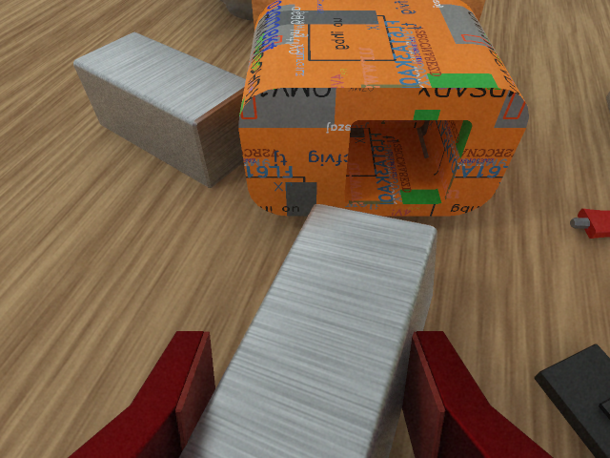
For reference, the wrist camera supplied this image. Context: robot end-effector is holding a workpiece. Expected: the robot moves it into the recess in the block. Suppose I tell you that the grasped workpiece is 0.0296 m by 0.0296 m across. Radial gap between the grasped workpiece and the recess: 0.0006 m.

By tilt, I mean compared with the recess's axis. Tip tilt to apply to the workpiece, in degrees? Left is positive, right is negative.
+23°
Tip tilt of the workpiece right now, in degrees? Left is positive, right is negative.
-23°
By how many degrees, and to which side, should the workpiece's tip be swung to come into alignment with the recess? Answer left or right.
23 degrees, left
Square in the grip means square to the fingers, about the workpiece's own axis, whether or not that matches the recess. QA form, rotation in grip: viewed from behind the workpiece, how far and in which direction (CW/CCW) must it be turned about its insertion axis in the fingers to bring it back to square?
11° CW
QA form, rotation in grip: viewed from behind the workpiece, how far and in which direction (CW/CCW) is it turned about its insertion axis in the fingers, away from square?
11° CCW
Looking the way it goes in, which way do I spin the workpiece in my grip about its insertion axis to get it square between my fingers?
Clockwise
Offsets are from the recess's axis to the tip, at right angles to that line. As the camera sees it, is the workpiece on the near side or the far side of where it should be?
the far side
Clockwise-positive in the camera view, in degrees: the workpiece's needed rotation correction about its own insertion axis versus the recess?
10°
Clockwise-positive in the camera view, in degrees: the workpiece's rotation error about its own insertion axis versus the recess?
-10°
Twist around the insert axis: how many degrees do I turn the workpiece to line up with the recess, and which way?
10°, clockwise
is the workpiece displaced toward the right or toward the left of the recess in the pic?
toward the left
